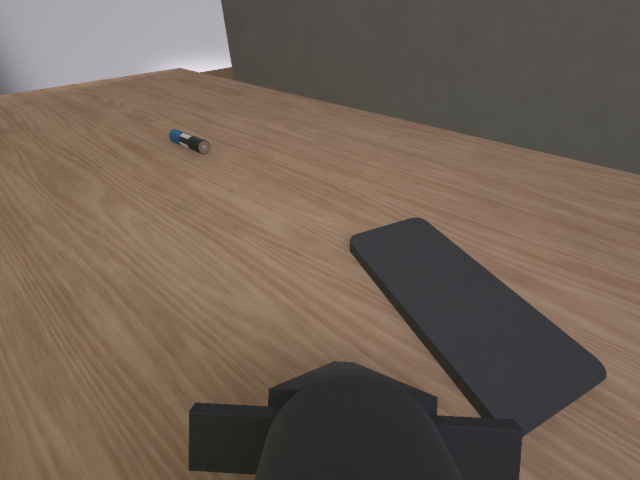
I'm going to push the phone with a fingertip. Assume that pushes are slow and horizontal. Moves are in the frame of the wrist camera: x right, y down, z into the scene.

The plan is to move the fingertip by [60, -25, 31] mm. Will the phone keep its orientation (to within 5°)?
Yes

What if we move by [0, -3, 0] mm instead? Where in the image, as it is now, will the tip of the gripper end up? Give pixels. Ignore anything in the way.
[344, 361]

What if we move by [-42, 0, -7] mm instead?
[264, 372]

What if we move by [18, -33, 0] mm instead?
[376, 306]
